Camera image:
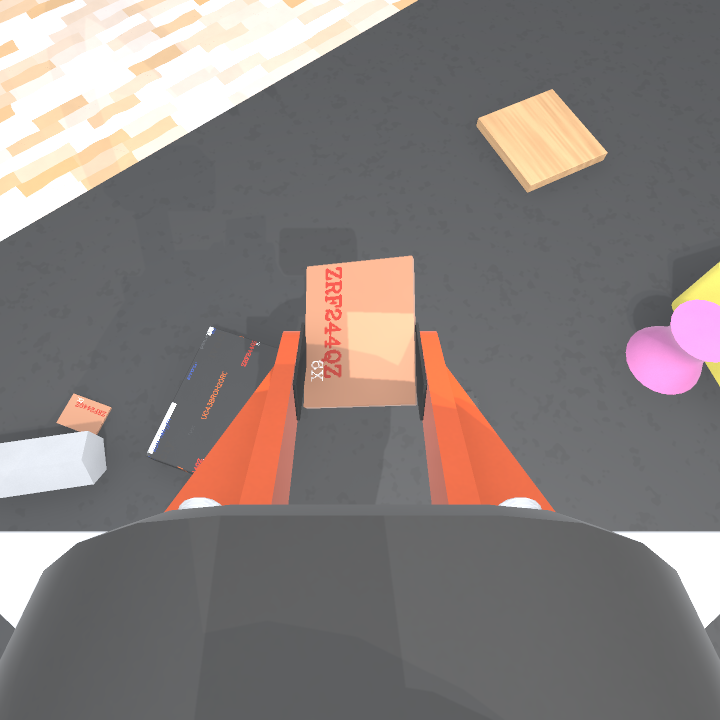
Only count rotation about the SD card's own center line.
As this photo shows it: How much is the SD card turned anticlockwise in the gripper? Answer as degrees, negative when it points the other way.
15

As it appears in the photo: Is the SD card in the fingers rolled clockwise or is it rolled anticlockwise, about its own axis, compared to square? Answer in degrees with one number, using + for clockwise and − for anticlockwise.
-15

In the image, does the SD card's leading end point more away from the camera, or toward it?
Away

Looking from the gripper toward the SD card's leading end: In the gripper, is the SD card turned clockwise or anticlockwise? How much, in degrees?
Anticlockwise, 15°

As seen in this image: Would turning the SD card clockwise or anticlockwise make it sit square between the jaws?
Clockwise
